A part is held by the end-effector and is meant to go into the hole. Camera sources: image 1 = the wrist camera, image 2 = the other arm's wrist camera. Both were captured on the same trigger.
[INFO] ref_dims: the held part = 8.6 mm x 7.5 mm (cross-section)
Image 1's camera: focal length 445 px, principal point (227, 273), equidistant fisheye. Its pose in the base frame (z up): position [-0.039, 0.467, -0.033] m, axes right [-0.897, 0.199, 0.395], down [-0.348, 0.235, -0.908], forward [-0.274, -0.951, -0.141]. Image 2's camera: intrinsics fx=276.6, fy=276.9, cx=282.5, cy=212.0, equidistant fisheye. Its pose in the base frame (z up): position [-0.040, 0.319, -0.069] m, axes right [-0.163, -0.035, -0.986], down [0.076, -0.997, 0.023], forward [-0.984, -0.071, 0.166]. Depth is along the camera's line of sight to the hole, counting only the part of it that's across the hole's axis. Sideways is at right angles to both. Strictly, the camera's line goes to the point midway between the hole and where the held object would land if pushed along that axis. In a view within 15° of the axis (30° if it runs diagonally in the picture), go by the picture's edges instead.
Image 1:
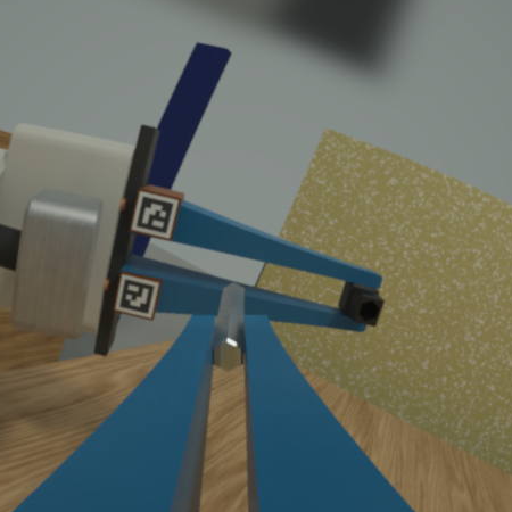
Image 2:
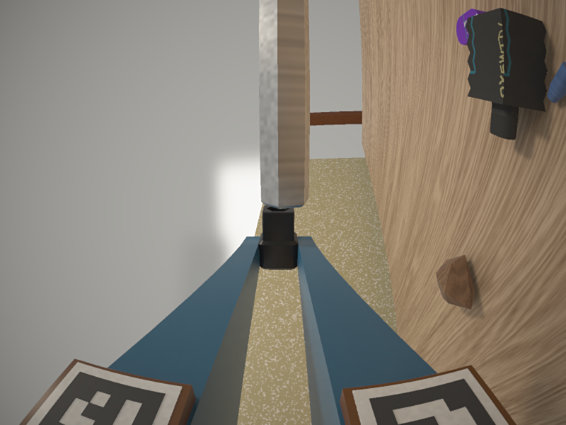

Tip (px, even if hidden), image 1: (233, 293)
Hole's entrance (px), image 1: (369, 311)
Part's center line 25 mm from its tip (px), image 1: (231, 314)
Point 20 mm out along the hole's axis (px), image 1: (383, 326)
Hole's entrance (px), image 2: (278, 208)
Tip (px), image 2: (285, 202)
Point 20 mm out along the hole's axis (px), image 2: (278, 157)
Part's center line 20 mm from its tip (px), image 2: (285, 85)
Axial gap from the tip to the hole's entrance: 17.4 mm
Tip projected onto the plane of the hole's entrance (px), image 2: (285, 288)
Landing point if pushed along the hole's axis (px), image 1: (234, 282)
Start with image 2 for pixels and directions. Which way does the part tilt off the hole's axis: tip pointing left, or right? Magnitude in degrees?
0.3 degrees right
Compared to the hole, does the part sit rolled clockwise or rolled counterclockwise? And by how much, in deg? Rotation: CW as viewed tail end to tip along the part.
14.7 degrees counterclockwise
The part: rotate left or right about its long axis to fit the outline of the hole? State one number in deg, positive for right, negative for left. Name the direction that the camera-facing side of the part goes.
-14.7
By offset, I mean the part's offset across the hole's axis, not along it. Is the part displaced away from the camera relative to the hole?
No
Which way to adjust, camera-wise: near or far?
Far.
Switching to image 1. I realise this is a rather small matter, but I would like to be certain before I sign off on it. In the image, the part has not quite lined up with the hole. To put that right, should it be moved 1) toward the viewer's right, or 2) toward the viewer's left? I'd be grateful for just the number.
1
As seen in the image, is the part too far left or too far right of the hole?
Too far left
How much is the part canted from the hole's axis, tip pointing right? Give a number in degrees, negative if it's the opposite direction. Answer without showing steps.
0.6
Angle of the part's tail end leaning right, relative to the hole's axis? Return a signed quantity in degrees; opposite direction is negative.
-0.6
